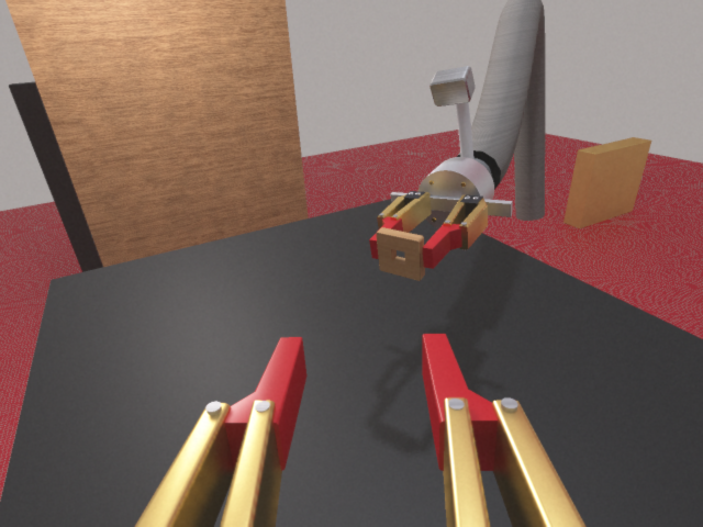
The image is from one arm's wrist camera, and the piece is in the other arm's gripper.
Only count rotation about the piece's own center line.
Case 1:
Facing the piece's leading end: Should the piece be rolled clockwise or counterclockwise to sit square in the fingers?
counterclockwise
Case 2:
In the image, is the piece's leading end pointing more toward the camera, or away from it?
toward
